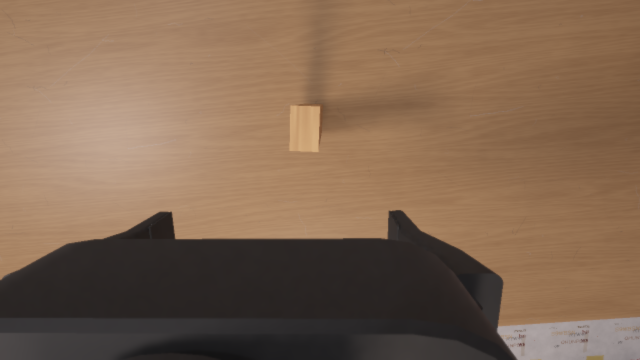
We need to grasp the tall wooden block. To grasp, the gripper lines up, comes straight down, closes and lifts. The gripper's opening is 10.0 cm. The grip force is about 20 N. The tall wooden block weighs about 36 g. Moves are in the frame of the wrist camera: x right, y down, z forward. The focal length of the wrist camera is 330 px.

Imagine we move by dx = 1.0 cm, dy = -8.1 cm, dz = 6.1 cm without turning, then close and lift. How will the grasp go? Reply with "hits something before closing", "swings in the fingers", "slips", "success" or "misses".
success
